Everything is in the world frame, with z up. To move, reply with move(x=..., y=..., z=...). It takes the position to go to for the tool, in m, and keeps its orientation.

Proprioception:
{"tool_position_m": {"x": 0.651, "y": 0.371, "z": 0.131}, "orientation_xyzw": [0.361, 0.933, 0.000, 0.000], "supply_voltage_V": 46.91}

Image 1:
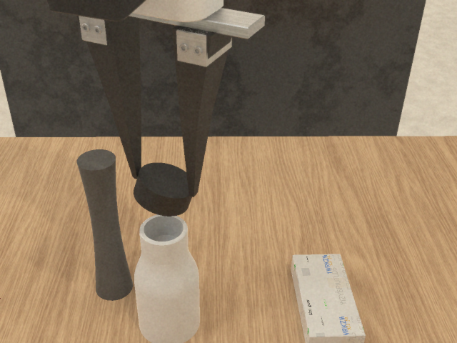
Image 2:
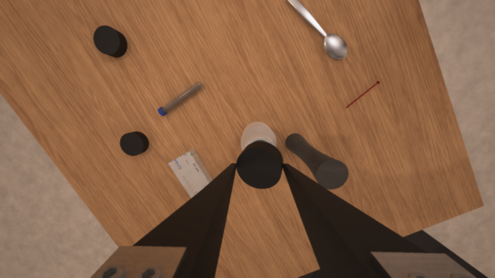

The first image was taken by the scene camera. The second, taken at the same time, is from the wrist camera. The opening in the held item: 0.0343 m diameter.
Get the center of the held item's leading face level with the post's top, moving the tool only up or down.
move(x=0.651, y=0.371, z=0.105)

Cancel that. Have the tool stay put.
move(x=0.651, y=0.371, z=0.131)
